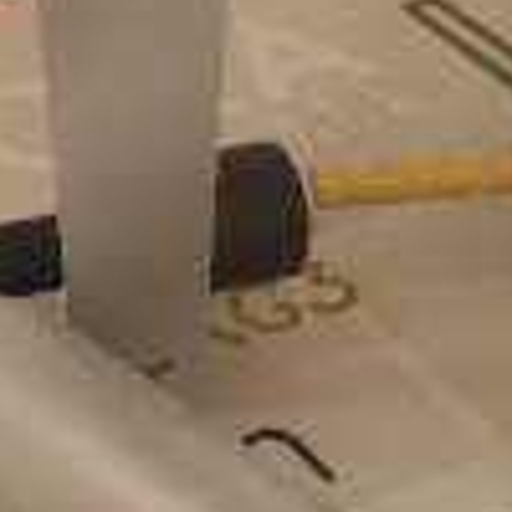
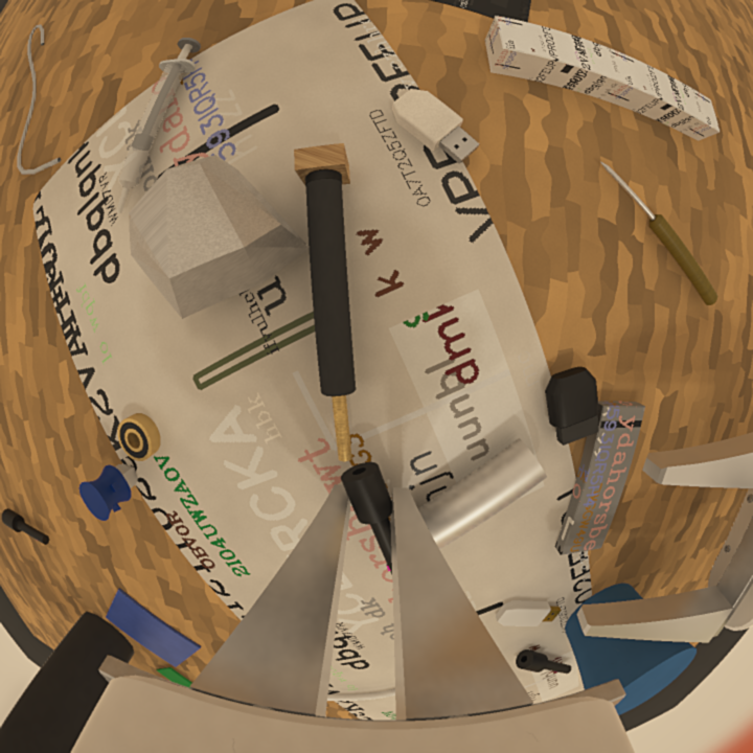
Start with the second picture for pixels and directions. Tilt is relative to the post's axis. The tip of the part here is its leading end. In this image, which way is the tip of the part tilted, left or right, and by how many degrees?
Left, 15 degrees
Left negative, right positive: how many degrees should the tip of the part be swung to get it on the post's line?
15°
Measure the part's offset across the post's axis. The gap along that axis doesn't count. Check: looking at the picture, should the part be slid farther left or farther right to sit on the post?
Farther left
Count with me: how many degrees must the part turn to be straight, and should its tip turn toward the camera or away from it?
5 degrees, toward the camera.
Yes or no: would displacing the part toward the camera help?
No
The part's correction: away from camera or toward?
Away from the camera.
